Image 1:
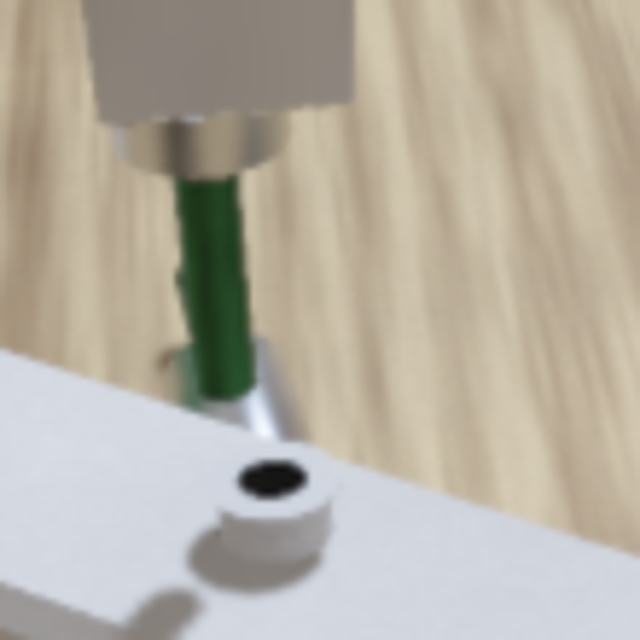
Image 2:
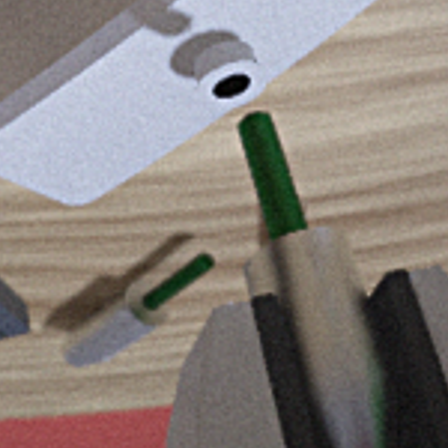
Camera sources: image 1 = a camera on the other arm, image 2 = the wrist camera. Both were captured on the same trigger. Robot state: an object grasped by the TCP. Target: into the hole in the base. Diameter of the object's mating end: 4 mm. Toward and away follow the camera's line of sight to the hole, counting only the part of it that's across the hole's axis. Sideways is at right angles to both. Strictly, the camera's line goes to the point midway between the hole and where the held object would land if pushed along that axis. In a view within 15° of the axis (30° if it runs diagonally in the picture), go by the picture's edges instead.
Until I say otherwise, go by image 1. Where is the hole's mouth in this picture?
(272,479)

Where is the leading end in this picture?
(226,391)

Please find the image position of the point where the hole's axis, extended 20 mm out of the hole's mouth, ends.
(249,202)

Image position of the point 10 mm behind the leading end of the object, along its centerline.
(213,252)

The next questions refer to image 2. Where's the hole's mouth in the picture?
(231,86)

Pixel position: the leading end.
(253,118)

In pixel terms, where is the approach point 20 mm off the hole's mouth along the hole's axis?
(278,229)

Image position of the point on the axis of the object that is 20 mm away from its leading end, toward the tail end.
(300,272)

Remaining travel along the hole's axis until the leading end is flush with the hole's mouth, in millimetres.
7 mm

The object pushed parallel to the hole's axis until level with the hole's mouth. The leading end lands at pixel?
(237,72)

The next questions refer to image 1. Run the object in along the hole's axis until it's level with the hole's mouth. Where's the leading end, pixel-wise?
(234,482)

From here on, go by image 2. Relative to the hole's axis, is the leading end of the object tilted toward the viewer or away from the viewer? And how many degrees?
0°

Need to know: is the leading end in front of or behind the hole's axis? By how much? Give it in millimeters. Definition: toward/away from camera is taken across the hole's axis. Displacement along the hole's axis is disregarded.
2 mm in front

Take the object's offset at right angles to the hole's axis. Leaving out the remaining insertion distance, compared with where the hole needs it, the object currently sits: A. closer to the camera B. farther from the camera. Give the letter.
A
